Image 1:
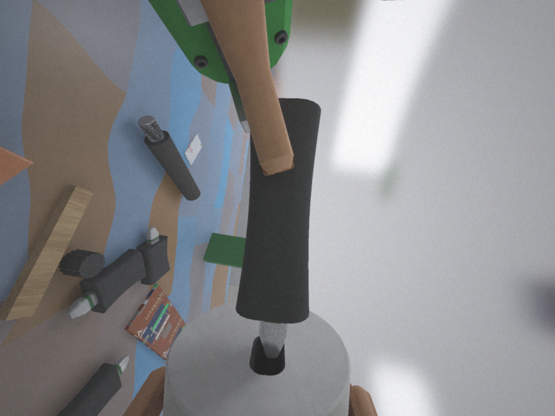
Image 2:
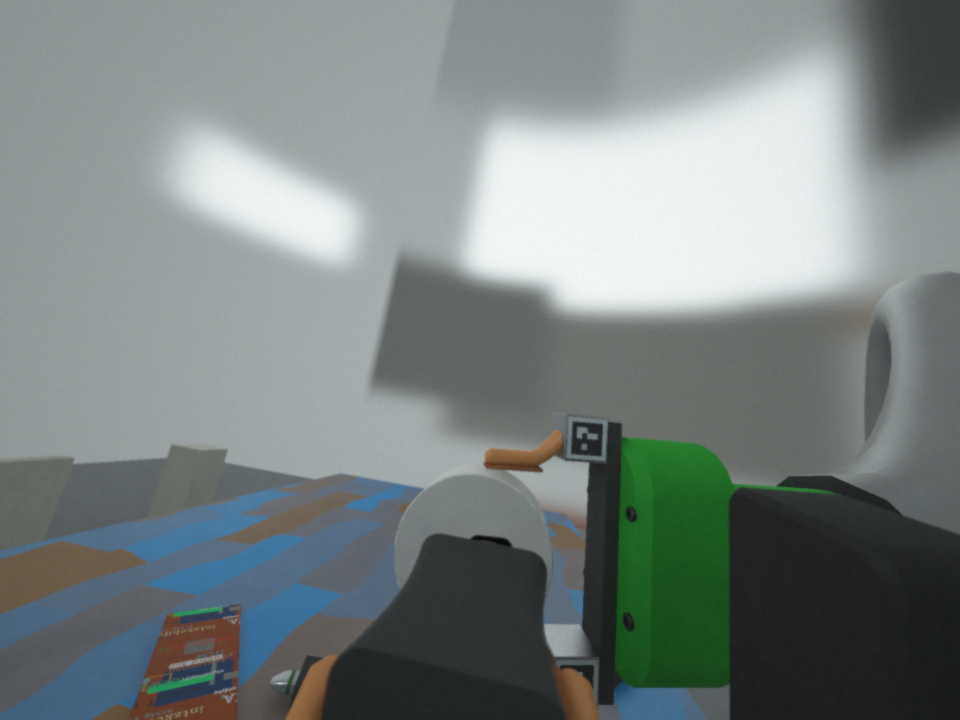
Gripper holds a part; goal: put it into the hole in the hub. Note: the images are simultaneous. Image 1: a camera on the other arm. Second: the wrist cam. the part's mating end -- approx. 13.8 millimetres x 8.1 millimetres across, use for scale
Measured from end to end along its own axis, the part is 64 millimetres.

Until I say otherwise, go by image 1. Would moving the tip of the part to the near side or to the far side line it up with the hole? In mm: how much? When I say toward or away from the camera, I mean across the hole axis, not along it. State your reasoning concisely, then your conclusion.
Image 1: tip at [272, 350], hole at [268, 352]
Image 2: tip at [487, 547], hole at [489, 551]
Let g be the gap along the axis, d the offset away from image 1's camera, and s the offset to the right in image 1
s ≈ 1.3 mm
In image 1 it looks 0.6 mm out along the axis: 0.8 g + 0.6 d - 0.01 s = 0.6
In image 2 it looks -0.9 mm across the axis (right is positive): -0.99 d - 0.12 s = -0.9
Solving: g = 0.2 mm, d = 0.8 mm
Answer: near side, 0.8 mm
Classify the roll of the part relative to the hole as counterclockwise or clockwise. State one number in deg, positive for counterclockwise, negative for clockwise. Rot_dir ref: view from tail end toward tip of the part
-4
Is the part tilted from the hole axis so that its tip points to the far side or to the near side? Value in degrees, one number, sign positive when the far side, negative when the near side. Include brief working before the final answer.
Tip at [272, 350]
50 mm back along its center line: [283, 180]
If it were straight, that would be at [283, 179]
The difference has a component of 0.6 px to the far side
At about 0.5 px/mm, that's 0.6 / 0.5 = 1.2 mm
Its tail end leans asin(1.2 / 50) = 1° that way, so its tip points to the near side
Answer: -1
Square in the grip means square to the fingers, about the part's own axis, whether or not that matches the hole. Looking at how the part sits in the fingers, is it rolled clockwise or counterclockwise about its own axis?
clockwise
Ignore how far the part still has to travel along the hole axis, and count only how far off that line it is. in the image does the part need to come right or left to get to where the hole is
left
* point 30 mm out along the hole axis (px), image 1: [274, 248]
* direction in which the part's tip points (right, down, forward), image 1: [-0.06, 1.00, -0.03]
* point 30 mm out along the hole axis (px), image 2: [480, 604]
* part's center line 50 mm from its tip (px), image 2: [458, 659]
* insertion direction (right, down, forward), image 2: [0.10, 0.14, 0.98]
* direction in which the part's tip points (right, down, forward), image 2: [0.13, 0.14, 0.98]
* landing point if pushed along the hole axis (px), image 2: [487, 547]
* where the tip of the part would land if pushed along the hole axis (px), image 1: [272, 350]
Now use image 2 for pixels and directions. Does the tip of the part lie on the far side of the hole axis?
no
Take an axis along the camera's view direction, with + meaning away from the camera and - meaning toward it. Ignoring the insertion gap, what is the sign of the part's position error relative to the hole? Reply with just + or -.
-
